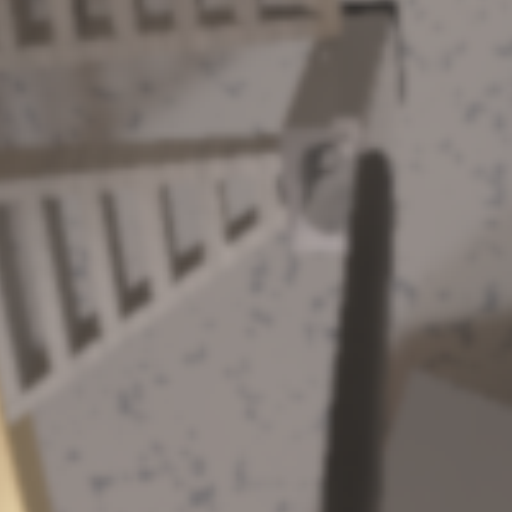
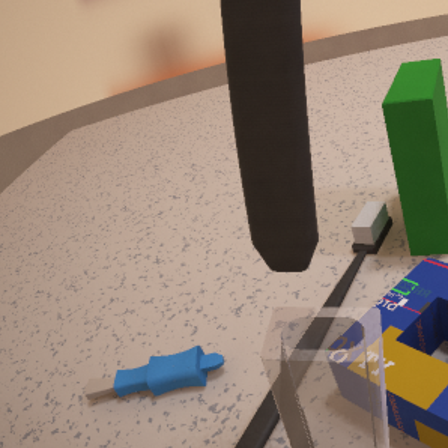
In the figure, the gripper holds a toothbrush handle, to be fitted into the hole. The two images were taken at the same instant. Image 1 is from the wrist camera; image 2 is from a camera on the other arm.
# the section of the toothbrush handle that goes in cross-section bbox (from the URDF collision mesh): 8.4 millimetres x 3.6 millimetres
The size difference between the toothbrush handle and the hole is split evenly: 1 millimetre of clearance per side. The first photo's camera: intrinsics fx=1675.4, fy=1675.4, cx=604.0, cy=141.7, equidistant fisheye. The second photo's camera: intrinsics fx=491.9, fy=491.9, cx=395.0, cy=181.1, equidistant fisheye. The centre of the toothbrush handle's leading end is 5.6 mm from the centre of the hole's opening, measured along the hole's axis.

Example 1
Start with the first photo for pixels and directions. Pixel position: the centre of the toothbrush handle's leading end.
[377, 171]
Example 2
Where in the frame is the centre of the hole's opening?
[327, 189]
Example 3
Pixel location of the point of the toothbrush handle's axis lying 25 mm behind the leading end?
[367, 292]
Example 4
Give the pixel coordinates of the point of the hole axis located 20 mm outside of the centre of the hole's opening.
[304, 279]
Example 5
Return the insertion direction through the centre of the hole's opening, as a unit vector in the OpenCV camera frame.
[-0.04, -0.39, 0.92]
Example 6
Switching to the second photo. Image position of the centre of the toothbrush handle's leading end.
[289, 266]
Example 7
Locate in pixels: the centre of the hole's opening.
[322, 332]
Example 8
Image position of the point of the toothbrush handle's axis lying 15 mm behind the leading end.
[274, 156]
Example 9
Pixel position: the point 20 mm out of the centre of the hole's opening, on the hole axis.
[300, 190]
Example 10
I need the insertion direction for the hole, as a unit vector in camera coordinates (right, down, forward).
[0.03, 0.88, 0.47]
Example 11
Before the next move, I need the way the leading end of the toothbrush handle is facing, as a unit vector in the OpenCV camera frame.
[0.01, 0.90, 0.43]
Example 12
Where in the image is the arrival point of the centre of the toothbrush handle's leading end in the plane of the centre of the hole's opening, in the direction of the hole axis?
[295, 299]
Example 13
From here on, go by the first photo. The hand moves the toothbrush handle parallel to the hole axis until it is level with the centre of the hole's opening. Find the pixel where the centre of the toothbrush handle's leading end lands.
[381, 149]
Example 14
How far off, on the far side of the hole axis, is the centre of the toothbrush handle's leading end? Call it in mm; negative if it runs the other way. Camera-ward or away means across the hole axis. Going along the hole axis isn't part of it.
-6.0
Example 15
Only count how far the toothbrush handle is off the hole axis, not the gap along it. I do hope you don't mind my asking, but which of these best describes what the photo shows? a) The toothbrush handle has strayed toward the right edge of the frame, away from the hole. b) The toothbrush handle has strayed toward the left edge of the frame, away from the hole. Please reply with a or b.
a
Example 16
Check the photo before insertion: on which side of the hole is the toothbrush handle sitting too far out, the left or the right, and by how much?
The right, 4.4 mm
